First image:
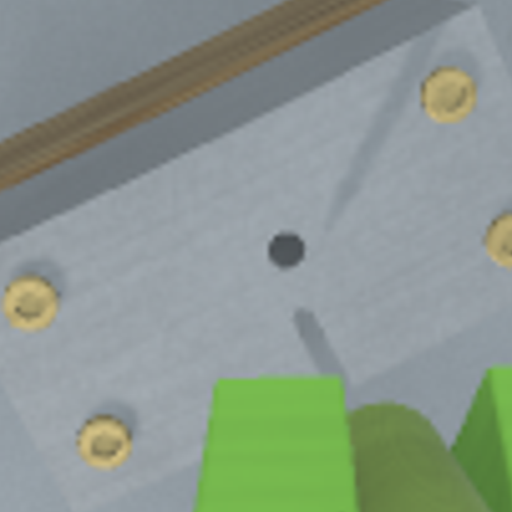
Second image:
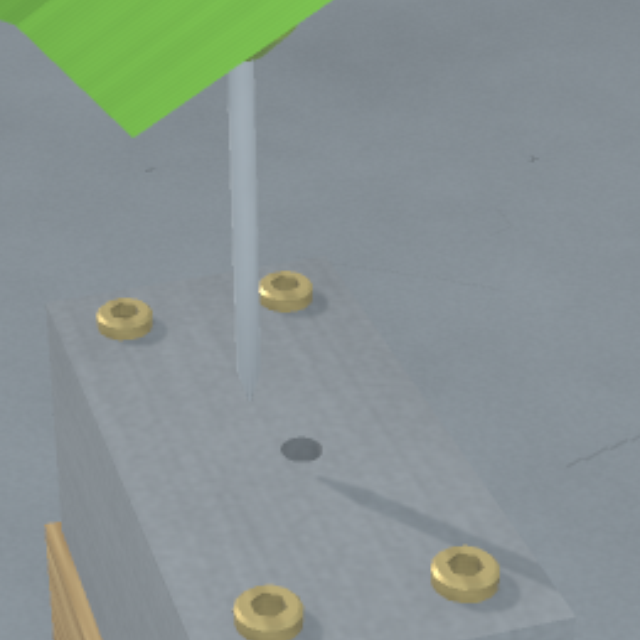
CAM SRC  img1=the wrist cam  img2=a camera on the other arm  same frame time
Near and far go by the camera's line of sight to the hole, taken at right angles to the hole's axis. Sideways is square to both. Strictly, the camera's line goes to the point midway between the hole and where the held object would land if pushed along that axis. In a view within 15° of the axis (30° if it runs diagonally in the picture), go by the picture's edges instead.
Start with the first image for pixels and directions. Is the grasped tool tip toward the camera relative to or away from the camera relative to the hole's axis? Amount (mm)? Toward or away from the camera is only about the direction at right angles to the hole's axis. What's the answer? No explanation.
3.5 mm away

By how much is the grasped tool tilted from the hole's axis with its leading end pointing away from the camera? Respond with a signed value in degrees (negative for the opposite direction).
-1

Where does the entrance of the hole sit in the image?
(286, 250)

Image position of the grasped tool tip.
(298, 309)

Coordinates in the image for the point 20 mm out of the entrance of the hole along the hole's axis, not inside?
(328, 323)

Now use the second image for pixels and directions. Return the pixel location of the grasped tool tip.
(249, 399)

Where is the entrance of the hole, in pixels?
(301, 449)

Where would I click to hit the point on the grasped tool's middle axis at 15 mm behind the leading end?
(244, 222)

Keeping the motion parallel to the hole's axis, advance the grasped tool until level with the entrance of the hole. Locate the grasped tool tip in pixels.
(250, 448)

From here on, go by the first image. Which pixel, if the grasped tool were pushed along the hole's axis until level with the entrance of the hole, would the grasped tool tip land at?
(290, 294)
